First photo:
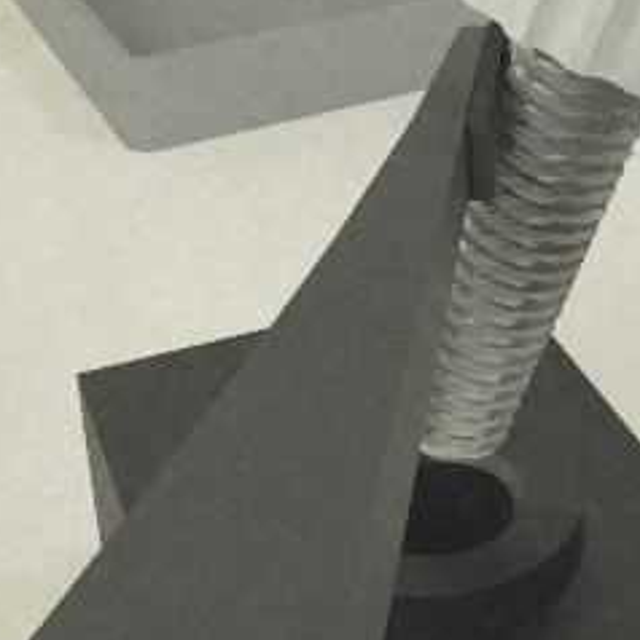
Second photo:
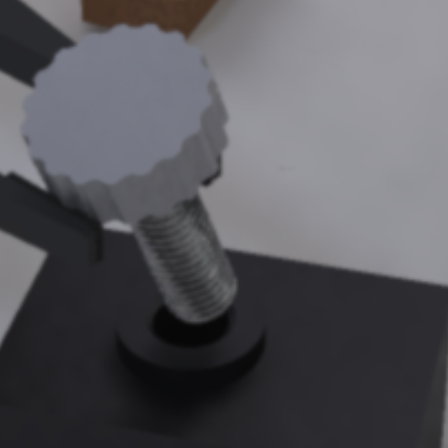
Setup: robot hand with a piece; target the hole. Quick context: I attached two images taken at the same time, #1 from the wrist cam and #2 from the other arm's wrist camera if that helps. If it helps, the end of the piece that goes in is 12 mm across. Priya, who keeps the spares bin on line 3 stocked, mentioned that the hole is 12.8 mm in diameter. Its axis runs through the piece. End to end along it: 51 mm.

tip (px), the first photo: (439, 418)
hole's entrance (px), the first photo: (439, 497)
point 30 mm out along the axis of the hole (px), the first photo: (425, 190)
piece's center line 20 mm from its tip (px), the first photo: (520, 229)
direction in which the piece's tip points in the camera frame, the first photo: [-0.38, 0.85, 0.36]
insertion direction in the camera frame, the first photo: [-0.02, 0.92, 0.39]
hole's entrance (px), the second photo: (190, 316)
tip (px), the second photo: (201, 292)
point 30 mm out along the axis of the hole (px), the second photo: (190, 169)
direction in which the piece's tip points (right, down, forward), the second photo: [0.21, 0.68, 0.71]
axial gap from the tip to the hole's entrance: 6.5 mm
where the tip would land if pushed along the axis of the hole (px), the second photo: (201, 323)
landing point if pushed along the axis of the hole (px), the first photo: (442, 480)
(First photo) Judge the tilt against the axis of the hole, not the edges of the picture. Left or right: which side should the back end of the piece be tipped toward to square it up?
Left
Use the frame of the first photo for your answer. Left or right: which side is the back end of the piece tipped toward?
Right
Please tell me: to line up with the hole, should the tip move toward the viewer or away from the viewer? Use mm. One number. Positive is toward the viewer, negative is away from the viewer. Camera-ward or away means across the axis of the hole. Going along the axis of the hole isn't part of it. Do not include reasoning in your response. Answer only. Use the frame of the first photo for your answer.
+2.4
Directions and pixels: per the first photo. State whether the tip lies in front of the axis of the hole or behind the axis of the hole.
behind
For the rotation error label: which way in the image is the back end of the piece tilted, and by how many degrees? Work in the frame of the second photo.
Left, 14.0°
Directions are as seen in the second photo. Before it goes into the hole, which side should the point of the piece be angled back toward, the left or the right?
It should be angled back toward the left.
